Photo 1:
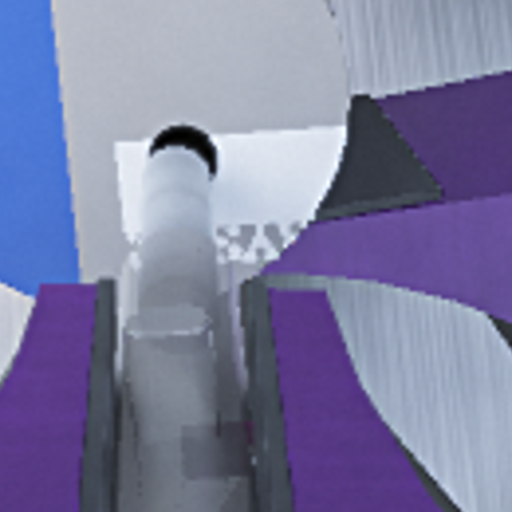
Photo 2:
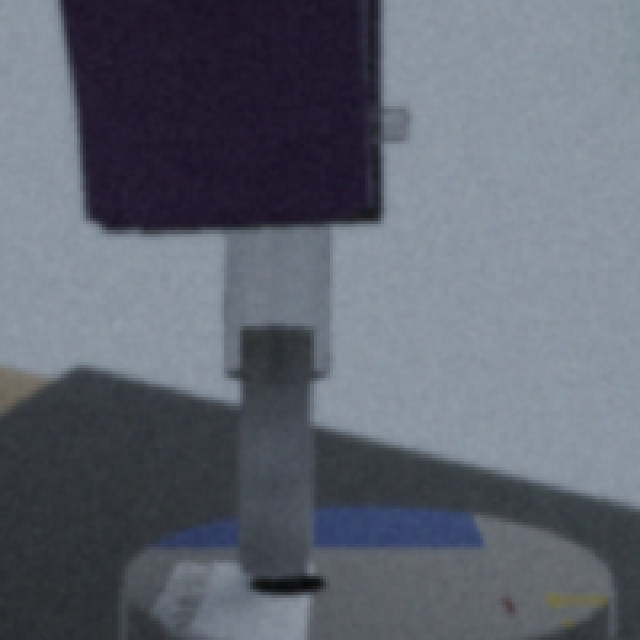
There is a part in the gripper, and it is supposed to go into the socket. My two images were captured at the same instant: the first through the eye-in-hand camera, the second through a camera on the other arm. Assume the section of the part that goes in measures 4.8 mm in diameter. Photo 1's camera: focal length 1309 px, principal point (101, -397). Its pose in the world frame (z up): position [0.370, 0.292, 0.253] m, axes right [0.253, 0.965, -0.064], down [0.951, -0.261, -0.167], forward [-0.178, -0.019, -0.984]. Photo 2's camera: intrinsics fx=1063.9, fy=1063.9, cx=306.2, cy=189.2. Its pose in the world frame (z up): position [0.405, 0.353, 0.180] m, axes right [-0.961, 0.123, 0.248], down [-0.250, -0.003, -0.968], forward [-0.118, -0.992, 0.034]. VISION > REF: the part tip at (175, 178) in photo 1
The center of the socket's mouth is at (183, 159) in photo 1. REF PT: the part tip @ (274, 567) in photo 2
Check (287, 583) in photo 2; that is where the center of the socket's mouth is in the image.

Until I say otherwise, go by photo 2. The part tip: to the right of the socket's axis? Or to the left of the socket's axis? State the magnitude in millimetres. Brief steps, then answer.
Tip at (274, 567), socket at (287, 583)
Gap along the axis ≈ 0.9 mm
Pushed straight in, it lands at (274, 581)
Its miss has a component of 13.1 px left
Scale that way ≈ 15.63 px/mm
Offset = 13.1 / 15.63 = 0.8 mm
So: 0.8 mm left

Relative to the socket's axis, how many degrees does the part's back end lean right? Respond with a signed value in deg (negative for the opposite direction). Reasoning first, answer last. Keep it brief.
Tip at (274, 567)
20 mm back along its center line: (278, 255)
If it were straight, that would be at (271, 255)
The difference has a component of 6.8 px right
At about 15.32 px/mm, that's 6.8 / 15.32 = 0.4 mm
Its back end leans asin(0.4 / 20) = 1° that way, so its tip points left
So: 1

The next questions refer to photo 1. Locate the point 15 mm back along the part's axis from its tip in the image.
(179, 312)

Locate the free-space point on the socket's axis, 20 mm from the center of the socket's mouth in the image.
(187, 350)

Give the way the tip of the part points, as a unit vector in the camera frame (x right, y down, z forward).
[0.04, -0.07, 1.00]

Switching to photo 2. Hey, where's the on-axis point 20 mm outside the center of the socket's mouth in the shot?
(284, 269)

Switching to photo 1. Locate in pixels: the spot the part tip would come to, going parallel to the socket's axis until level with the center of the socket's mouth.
(175, 172)

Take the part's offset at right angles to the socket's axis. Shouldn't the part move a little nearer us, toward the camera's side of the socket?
Yes

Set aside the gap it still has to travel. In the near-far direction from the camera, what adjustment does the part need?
Move it nearer the camera.
